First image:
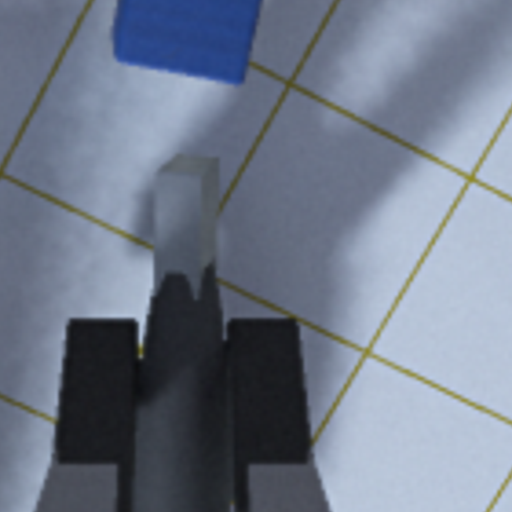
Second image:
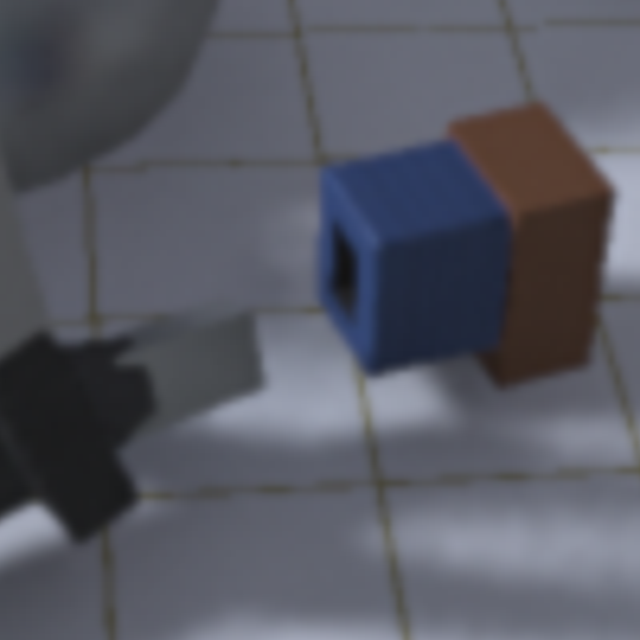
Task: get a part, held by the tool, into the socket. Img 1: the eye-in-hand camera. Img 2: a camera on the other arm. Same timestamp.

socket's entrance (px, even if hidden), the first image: (174, 59)
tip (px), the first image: (188, 163)
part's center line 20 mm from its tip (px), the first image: (184, 330)
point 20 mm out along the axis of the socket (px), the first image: (138, 230)
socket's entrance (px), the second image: (344, 274)
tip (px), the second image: (246, 341)
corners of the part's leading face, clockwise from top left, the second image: (226, 296), (253, 310), (266, 386), (239, 372)
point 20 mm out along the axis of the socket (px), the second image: (146, 321)
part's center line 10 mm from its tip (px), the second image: (153, 376)
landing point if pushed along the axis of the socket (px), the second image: (361, 313)
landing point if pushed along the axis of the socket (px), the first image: (210, 63)
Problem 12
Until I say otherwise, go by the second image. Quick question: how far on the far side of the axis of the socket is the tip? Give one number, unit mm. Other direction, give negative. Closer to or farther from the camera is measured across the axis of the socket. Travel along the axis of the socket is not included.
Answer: -2
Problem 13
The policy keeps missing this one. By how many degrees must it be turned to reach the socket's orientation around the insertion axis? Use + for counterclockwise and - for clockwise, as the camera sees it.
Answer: -20°
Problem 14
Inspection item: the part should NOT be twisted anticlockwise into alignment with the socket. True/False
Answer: True
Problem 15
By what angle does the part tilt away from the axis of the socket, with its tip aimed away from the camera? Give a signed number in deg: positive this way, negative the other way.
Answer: 9
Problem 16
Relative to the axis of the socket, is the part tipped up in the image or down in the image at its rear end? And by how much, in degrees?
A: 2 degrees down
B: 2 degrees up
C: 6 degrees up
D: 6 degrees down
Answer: D
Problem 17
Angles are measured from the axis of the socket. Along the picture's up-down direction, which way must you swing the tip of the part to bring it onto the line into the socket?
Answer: Downward
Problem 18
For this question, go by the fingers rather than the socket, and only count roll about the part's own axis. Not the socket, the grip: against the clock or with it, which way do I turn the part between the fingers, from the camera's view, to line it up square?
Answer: with
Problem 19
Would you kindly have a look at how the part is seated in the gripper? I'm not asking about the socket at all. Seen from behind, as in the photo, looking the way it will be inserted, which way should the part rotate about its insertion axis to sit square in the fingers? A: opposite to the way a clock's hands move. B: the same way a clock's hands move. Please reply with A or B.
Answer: B
